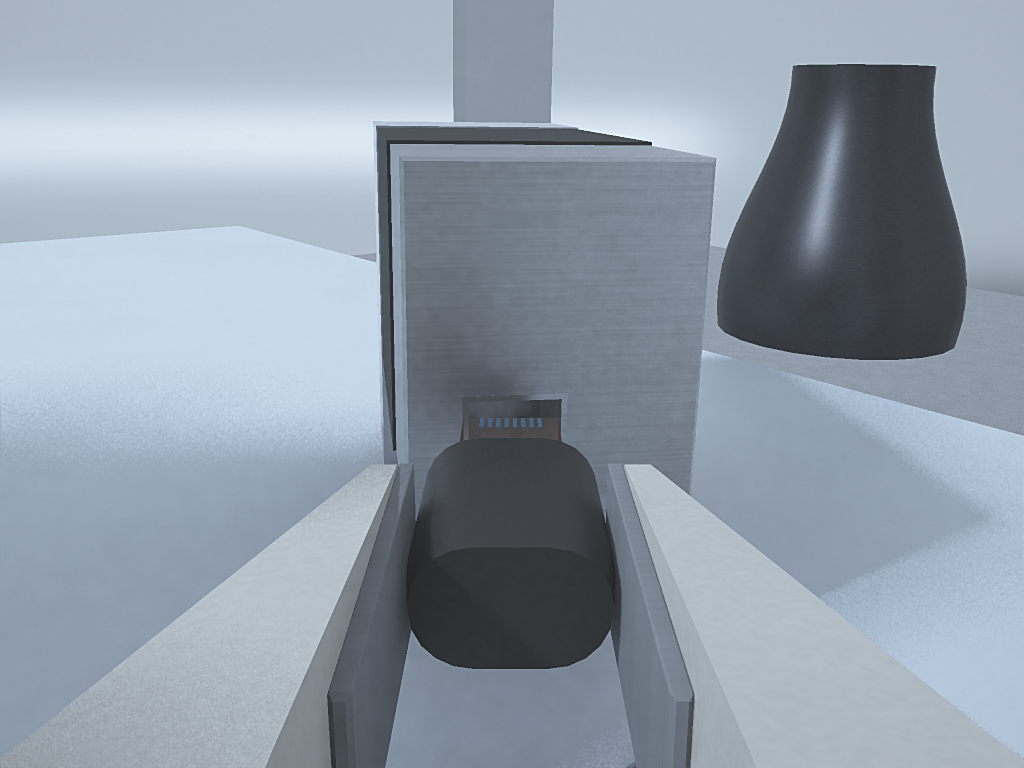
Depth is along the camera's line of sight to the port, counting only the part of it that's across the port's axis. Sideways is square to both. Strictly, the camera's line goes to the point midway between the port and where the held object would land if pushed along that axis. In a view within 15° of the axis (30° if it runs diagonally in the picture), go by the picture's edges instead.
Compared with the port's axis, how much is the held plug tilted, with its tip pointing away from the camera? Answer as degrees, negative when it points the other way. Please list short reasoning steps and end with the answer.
Tip at [510, 442]
30 mm back along its center line: [510, 550]
If it were straight, that would be at [560, 553]
The difference has a component of 21.6 px closer to the camera
At about 9.51 px/mm, that's 21.6 / 9.51 = 2.3 mm
Its back end leans asin(2.3 / 30) = 4° that way, so its tip points farther from the camera
So: 4

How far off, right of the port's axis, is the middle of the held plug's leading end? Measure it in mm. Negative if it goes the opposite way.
-1.3

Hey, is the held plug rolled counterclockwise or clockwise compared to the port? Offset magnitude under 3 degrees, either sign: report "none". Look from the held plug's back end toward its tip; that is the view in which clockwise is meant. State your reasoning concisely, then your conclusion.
Across its tip, its midline runs from [463, 442] to [557, 442]
Matched to the port, that would run from [463, 442] to [557, 443]
So it's rolled about 1° counterclockwise
So: none

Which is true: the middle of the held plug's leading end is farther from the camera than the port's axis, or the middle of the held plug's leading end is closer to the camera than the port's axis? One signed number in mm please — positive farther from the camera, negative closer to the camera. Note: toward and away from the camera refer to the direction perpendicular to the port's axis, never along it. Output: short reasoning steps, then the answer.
Tip at [510, 442], port at [515, 427]
Gap along the axis ≈ 8.3 mm
Pushed straight in, it lands at [500, 420]
Its miss has a component of 11.7 px closer to the camera
Scale that way ≈ 7.08 px/mm
Offset = 11.7 / 7.08 = 1.7 mm
So: -1.7

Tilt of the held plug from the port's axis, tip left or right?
Right

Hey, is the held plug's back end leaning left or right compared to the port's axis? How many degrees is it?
Left, 8 degrees

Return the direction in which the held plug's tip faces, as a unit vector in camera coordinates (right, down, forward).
[0.00, -0.27, 0.96]

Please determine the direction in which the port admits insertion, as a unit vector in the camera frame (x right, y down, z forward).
[-0.16, -0.29, 0.95]
